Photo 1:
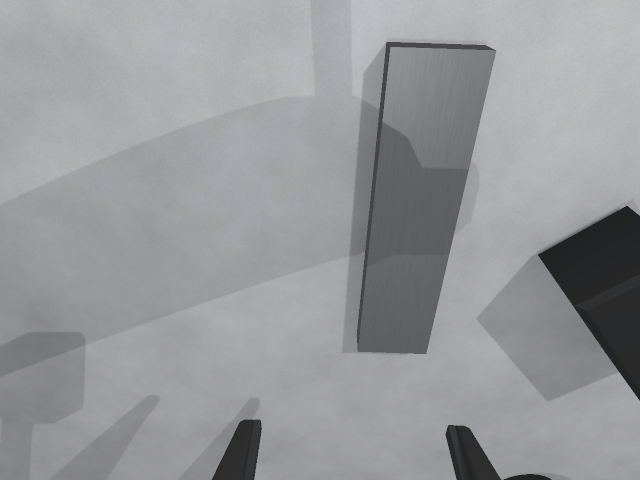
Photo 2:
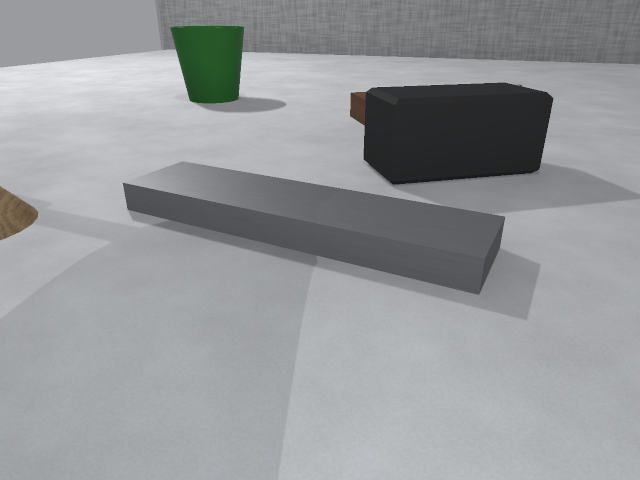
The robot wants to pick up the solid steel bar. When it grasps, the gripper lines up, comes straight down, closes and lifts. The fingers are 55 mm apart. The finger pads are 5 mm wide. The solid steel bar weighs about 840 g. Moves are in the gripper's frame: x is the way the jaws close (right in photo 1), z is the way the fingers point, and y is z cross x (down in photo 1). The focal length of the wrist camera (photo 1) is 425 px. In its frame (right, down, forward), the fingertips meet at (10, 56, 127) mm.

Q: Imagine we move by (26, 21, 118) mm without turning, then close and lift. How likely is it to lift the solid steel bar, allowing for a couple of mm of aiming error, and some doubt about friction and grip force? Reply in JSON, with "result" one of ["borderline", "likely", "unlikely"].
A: {"result": "borderline"}

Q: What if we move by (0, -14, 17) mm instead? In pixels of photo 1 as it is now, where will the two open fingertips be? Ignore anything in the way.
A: (266, 347) and (441, 351)
